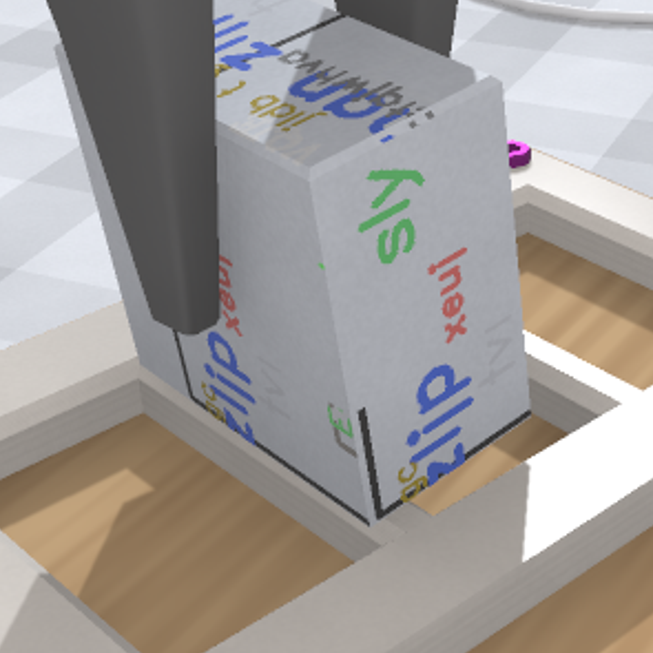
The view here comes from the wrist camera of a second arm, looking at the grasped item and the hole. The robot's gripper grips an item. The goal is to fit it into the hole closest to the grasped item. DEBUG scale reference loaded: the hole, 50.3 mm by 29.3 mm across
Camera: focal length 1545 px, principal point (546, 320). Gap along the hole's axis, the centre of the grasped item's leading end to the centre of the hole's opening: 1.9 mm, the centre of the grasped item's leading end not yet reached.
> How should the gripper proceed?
Swing the item's top 4 degrees to the right and 5 degrees away from the viewer, pivoting on its leading end. Move the item 7.6 mm to the right and 7.2 mm away from the viewer. Then slide it straight in.
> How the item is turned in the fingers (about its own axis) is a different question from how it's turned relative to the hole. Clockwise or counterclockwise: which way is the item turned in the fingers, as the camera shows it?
clockwise
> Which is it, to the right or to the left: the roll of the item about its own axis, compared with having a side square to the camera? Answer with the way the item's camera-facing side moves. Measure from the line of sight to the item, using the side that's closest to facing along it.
Right
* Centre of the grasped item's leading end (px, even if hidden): (329, 394)
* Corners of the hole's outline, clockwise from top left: (185, 343), (351, 270), (601, 403), (432, 502)
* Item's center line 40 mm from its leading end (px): (279, 118)
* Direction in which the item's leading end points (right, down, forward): [0.06, 0.81, 0.59]
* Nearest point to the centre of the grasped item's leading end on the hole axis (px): (386, 360)
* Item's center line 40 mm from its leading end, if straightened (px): (306, 104)
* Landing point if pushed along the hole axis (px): (330, 407)
